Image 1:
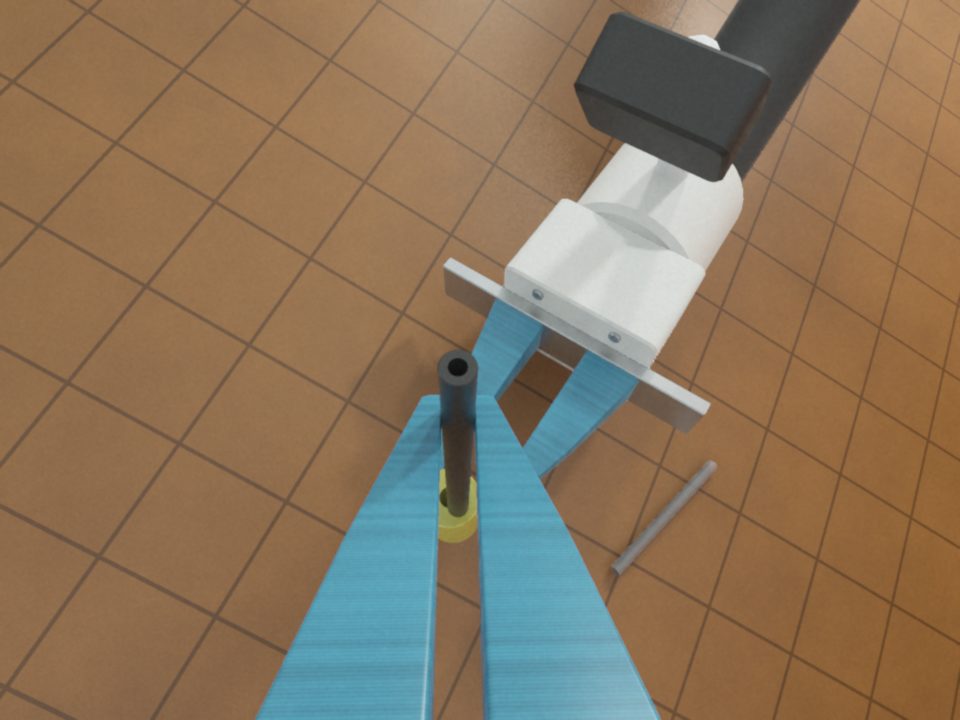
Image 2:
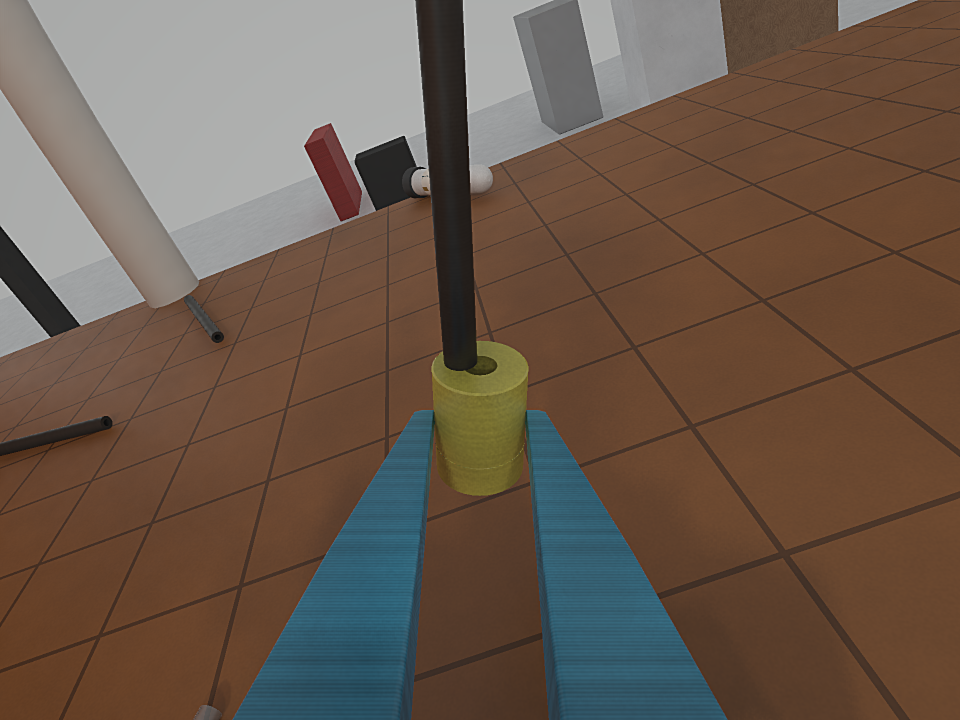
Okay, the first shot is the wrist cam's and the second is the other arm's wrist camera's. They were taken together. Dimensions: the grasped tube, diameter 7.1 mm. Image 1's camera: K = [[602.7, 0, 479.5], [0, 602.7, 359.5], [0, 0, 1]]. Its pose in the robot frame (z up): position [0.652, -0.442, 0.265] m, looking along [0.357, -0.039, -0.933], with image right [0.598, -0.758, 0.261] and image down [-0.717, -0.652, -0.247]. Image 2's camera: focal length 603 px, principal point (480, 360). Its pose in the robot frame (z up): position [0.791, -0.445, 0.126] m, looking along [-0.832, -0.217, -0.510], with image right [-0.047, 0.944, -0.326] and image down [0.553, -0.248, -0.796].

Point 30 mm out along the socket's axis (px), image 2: (479, 229)
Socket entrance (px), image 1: (450, 497)

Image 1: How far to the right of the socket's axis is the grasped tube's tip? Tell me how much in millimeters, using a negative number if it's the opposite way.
2.8

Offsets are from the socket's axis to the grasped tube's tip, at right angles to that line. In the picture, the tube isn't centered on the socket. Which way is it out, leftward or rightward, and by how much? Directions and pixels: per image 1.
Rightward, 2.8 mm

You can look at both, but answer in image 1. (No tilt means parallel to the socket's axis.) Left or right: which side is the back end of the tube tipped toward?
Right
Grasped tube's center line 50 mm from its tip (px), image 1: (458, 464)
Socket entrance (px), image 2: (479, 365)
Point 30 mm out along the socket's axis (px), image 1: (445, 472)
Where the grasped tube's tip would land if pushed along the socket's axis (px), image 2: (460, 362)
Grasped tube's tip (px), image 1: (458, 506)
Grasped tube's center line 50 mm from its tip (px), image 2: (445, 111)
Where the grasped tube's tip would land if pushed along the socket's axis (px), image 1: (458, 506)
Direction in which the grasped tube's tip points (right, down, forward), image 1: [-0.03, 0.44, 0.90]
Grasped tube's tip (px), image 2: (460, 361)

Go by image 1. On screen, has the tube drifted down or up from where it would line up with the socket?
Down

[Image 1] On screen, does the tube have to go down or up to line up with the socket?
Up

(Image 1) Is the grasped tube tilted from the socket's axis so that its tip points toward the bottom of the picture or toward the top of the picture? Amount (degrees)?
0 degrees

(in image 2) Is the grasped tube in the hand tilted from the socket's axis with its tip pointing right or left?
Right

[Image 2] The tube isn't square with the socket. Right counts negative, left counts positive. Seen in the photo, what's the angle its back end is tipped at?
2°

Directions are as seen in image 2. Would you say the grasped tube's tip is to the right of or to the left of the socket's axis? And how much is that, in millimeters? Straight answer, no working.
Left, 4.1 mm

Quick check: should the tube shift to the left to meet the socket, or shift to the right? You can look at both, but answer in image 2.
It should shift to the right.

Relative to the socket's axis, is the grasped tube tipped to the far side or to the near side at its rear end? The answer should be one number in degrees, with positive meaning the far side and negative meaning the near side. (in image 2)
-1
